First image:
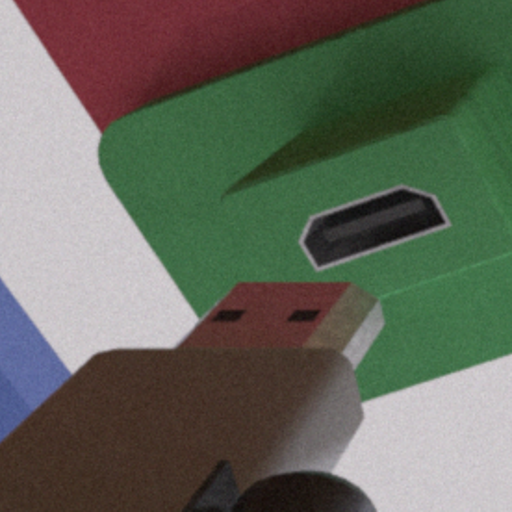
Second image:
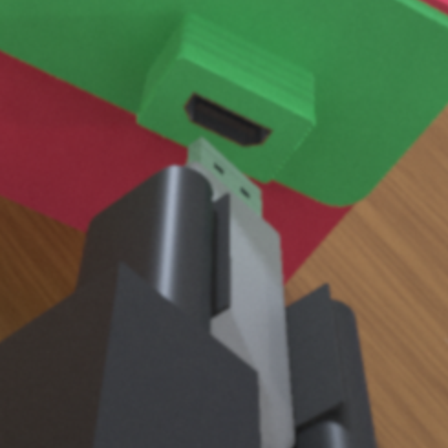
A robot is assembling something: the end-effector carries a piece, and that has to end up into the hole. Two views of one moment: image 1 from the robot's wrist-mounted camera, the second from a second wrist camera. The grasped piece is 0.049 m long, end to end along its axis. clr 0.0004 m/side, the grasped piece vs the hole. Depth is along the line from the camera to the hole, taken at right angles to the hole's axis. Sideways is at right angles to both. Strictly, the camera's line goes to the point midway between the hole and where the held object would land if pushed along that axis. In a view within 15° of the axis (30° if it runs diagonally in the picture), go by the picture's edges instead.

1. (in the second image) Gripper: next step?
Swing the piece's back end 3 degrees left and 2 degrees farther from the camera, pivoting on its tip. Twist it 20 degrees counterclockwise, as seen from its back end. Then guide it straight in.
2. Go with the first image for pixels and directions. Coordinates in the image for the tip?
(301, 301)
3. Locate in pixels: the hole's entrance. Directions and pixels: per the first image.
(370, 224)
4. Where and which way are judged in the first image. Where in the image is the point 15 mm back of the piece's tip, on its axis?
(177, 453)
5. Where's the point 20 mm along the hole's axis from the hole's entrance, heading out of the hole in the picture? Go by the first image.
(242, 369)
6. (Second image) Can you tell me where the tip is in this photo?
(220, 170)
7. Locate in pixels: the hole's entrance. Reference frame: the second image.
(225, 122)
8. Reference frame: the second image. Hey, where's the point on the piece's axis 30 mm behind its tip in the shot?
(219, 323)
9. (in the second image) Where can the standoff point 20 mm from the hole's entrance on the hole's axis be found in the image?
(217, 206)
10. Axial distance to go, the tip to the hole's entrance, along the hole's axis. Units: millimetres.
12.0 mm
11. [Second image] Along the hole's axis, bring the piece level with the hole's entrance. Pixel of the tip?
(225, 123)
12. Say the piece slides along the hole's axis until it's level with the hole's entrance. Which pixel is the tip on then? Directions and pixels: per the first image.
(369, 224)
